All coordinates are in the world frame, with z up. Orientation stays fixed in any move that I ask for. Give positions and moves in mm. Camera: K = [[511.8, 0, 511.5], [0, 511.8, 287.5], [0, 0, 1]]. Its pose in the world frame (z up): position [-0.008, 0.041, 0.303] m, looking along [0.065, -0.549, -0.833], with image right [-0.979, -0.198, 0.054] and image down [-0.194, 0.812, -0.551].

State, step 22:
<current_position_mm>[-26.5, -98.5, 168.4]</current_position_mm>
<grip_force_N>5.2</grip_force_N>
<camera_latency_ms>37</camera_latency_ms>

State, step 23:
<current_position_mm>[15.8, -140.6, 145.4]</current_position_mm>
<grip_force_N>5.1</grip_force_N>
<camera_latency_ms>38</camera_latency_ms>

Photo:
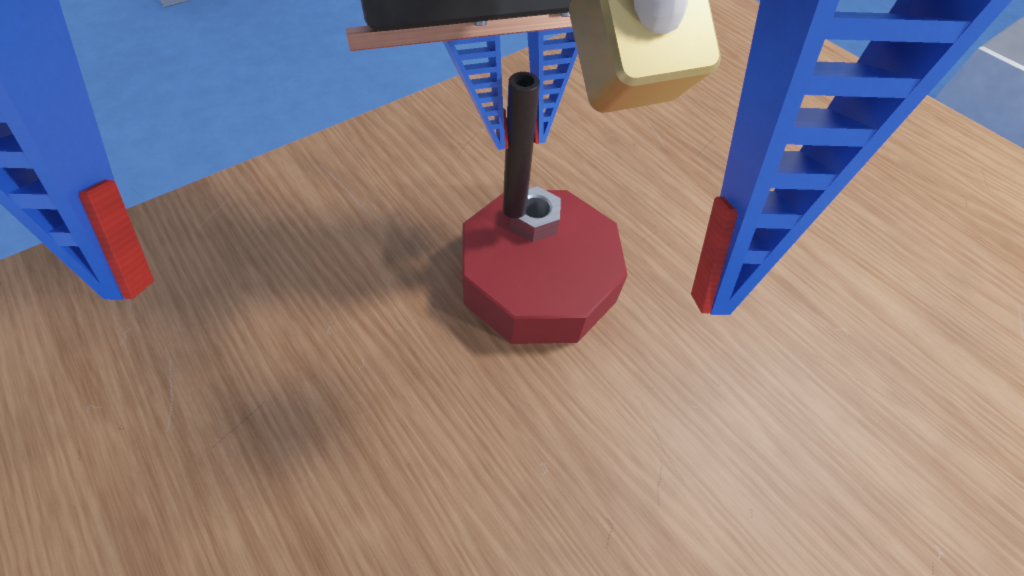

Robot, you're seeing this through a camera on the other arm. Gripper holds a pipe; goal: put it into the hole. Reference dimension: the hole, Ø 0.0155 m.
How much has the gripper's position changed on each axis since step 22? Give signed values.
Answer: [42.3, -42.1, -23.0]

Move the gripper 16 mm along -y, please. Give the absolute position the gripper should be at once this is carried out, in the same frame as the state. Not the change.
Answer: [15.8, -156.6, 145.4]
